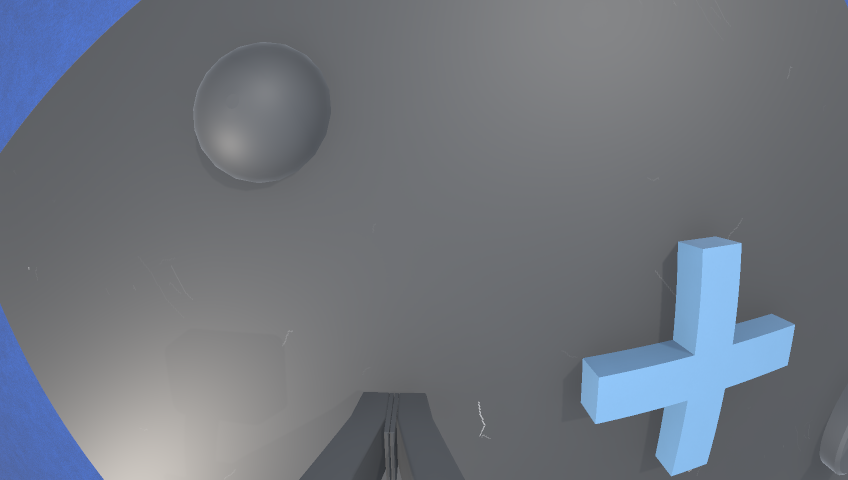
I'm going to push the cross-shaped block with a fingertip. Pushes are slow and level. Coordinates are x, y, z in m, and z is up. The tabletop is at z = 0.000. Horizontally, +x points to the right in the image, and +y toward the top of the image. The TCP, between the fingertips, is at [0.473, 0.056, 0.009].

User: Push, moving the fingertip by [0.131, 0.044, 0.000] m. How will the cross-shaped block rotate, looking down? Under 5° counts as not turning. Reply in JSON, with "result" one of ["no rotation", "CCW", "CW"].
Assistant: {"result": "CW"}
